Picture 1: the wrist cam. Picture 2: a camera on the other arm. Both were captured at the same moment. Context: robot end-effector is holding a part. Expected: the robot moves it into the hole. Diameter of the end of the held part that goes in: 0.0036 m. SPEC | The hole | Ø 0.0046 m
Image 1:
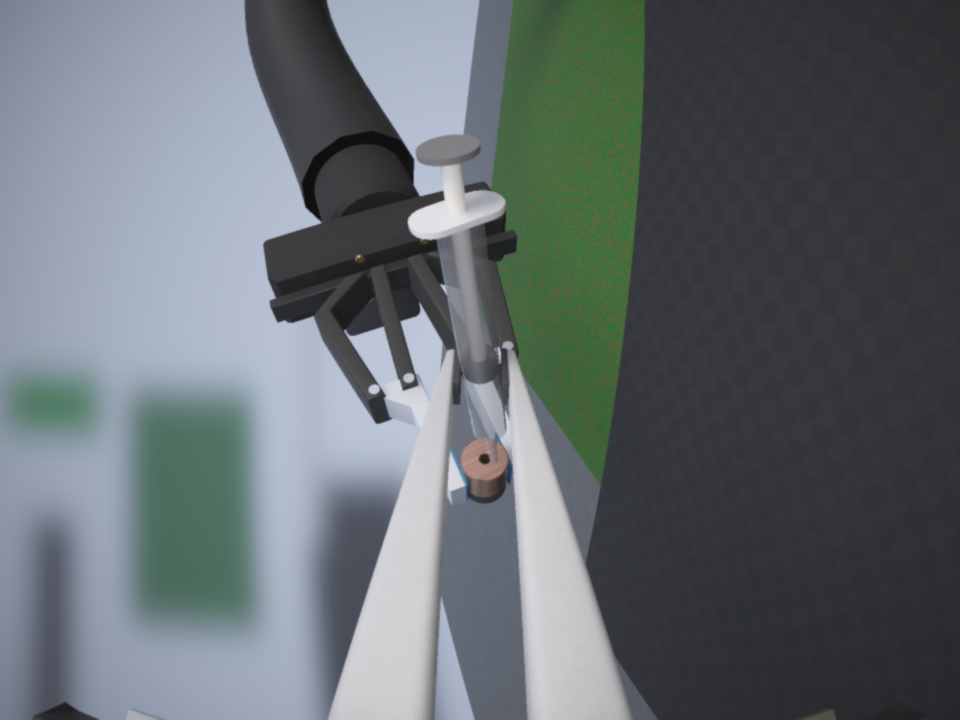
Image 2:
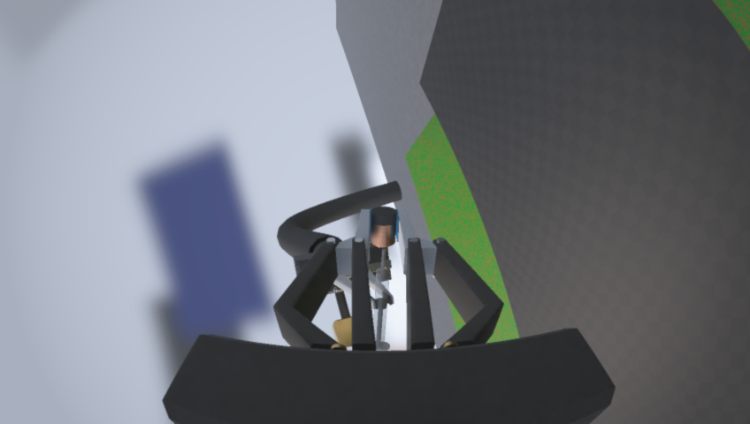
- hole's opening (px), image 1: (484, 458)
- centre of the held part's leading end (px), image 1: (494, 459)
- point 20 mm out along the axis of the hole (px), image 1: (485, 433)
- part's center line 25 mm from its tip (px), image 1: (487, 416)
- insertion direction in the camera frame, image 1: [0.00, 0.60, 0.80]
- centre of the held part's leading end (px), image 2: (384, 249)
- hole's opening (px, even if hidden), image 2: (383, 241)
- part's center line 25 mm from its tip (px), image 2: (382, 278)
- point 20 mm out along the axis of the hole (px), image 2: (382, 264)
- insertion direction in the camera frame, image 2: [0.00, -0.93, -0.37]
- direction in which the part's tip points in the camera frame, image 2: [0.05, -0.97, -0.22]
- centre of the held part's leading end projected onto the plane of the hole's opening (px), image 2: (384, 237)
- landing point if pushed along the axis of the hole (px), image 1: (493, 471)

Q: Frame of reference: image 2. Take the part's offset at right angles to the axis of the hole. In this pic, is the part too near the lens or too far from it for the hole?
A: Too far

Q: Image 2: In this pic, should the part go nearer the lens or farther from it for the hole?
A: Nearer

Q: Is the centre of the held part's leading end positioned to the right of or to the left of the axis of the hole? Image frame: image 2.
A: right

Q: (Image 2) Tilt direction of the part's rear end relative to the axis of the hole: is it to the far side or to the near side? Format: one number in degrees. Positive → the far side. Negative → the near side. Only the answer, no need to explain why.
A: -9

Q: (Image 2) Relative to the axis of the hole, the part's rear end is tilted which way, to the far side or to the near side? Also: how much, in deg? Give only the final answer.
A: near side, 9°

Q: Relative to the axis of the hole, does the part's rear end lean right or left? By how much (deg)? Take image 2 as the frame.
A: left, 2°

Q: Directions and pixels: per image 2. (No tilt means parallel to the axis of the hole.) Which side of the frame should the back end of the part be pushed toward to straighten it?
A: Right

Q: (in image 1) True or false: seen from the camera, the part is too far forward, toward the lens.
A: True

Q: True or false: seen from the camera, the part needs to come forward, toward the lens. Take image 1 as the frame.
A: False

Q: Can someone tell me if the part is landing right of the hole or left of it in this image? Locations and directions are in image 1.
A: It's landing right of it.

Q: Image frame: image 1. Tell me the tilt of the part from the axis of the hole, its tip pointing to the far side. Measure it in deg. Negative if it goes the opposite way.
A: -7

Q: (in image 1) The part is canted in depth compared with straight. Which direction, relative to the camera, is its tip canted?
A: Toward the camera
